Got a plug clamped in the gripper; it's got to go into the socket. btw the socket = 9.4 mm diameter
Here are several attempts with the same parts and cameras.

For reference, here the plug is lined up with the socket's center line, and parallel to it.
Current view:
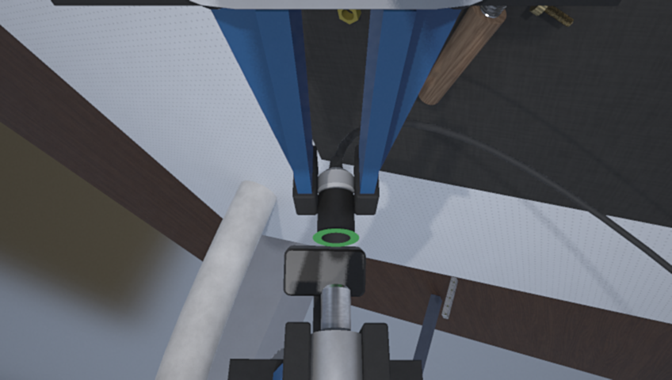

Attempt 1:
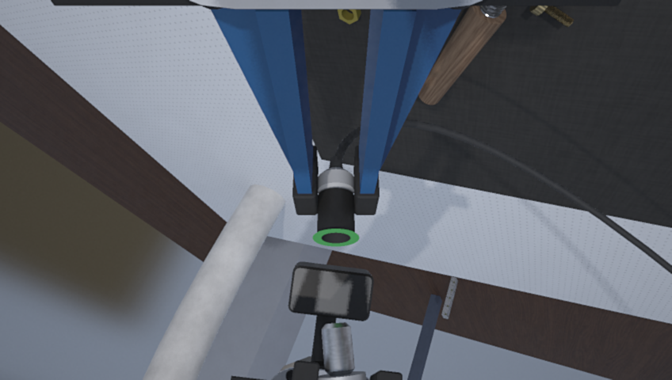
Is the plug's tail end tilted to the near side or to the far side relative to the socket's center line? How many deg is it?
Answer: Far side, 10 deg
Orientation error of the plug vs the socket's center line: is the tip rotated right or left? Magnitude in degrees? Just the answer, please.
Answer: Left, 5 deg
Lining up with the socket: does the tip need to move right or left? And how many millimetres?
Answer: Right, 0.1 mm
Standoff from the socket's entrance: 26.1 mm

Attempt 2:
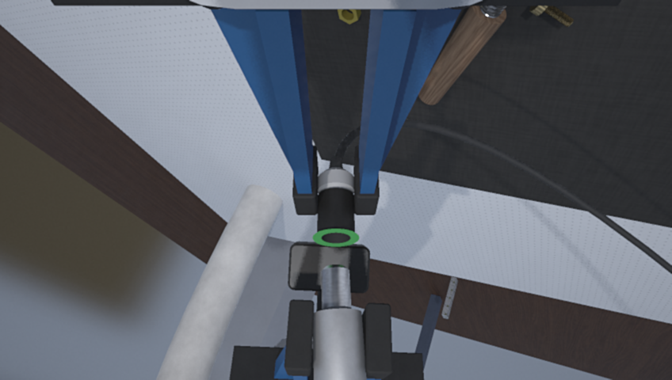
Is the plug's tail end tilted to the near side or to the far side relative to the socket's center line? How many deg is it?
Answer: Far side, 2 deg
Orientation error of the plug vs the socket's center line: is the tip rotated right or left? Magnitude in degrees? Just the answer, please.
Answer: Left, 3 deg
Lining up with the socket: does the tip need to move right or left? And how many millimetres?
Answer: Right, 0.4 mm
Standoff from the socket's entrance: 9.6 mm
